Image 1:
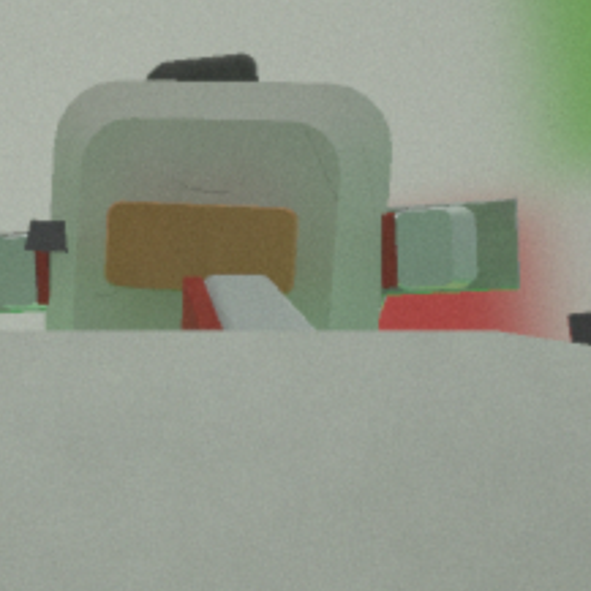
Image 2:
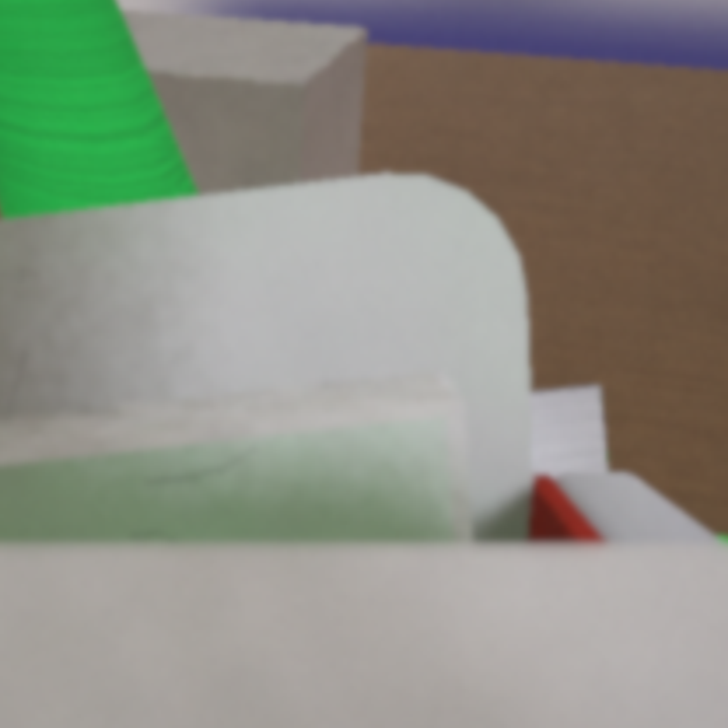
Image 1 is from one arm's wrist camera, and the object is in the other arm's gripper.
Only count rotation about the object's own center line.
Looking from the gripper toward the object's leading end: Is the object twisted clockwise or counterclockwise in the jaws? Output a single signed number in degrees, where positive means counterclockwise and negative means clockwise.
6.5

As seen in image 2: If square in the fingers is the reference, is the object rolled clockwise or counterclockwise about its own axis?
Counterclockwise

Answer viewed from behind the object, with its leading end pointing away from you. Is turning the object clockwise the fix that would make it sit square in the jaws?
Yes

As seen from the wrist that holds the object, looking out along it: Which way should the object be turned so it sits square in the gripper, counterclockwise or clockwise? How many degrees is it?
6.5° clockwise

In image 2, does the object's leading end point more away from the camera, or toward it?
Away
